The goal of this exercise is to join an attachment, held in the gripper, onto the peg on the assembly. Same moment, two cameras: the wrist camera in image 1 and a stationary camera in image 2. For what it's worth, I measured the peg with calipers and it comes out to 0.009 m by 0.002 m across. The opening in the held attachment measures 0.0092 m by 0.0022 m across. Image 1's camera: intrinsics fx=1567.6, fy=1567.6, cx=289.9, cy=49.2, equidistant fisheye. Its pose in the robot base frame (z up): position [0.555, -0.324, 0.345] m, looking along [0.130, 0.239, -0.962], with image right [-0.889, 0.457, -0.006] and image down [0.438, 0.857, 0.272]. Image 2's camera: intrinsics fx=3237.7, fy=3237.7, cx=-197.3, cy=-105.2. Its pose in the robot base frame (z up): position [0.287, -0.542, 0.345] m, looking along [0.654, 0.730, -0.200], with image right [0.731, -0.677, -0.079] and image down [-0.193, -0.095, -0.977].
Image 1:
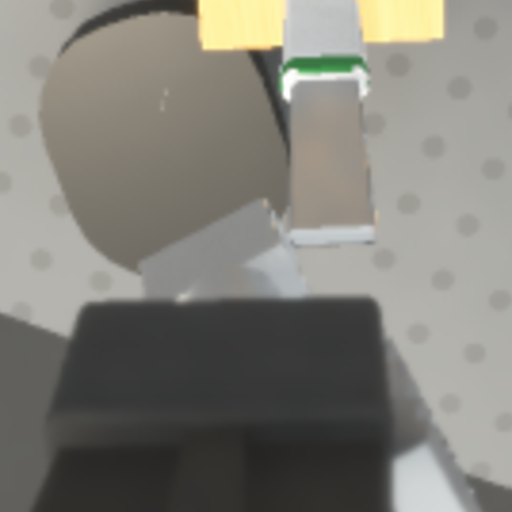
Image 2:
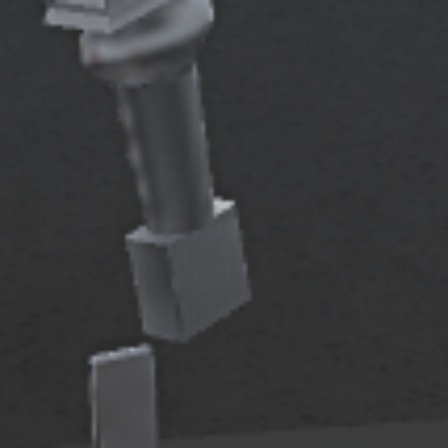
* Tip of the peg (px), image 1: (333, 238)
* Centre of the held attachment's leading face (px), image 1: (217, 258)
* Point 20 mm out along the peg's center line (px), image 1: (337, 325)
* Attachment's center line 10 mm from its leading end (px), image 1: (227, 295)
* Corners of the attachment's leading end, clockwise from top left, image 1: (137, 261), (264, 195), (297, 254), (171, 319)
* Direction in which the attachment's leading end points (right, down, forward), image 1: [-0.13, -0.22, 0.97]
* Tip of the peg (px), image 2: (120, 351)
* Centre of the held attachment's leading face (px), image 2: (198, 317)
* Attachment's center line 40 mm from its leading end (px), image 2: (146, 33)
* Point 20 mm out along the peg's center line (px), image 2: (111, 204)
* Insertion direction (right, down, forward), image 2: [0.08, 0.98, 0.20]
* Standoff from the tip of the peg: 2 mm
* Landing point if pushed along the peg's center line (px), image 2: (199, 334)
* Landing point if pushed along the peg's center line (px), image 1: (218, 248)
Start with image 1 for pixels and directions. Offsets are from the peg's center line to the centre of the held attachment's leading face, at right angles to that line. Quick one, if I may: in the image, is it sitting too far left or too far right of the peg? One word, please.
left
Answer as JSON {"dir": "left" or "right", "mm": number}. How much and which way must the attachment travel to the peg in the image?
{"dir": "right", "mm": 11}
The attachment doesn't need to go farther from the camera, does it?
No, it doesn't.
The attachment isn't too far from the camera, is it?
Yes, it is.
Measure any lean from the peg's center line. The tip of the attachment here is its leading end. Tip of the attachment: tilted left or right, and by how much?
Left by 8°
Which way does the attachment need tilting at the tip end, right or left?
Right
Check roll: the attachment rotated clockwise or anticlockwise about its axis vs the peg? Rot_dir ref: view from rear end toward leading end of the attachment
Anticlockwise
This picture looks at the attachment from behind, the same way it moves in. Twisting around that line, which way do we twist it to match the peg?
Clockwise.
